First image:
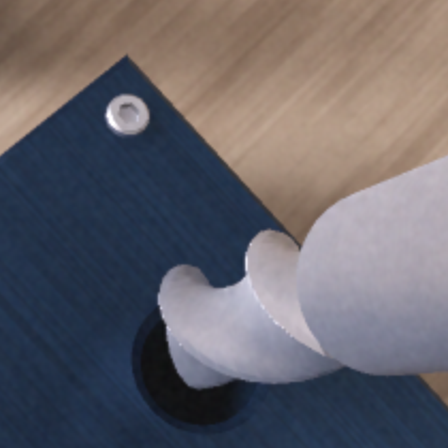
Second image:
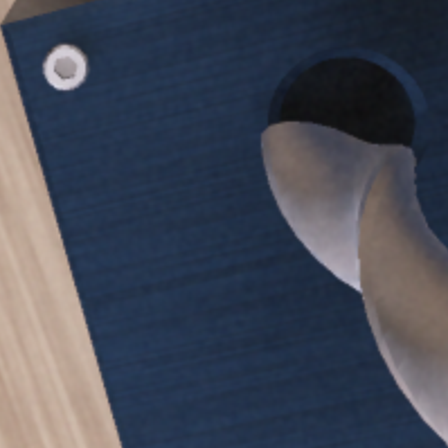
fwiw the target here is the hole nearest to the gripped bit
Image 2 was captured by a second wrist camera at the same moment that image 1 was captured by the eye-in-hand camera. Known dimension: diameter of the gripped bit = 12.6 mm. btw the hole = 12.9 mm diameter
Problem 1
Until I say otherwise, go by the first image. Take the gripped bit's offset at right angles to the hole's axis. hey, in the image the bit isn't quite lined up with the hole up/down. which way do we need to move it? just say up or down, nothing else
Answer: down
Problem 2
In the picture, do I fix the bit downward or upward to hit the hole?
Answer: Fix it downward in the picture.
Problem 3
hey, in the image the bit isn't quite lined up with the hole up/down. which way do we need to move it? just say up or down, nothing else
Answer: down
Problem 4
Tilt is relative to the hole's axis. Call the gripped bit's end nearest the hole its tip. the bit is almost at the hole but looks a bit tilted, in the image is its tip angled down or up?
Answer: its tip is angled up.
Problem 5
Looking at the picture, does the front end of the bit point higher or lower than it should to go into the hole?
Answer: higher
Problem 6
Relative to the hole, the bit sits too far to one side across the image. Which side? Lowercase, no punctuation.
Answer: left
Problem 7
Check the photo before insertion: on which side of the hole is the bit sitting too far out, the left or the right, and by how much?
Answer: The left, 2.7 mm
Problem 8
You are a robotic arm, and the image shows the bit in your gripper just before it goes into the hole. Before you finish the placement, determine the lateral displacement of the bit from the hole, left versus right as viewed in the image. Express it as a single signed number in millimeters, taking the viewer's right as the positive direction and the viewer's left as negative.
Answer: -2.7 mm
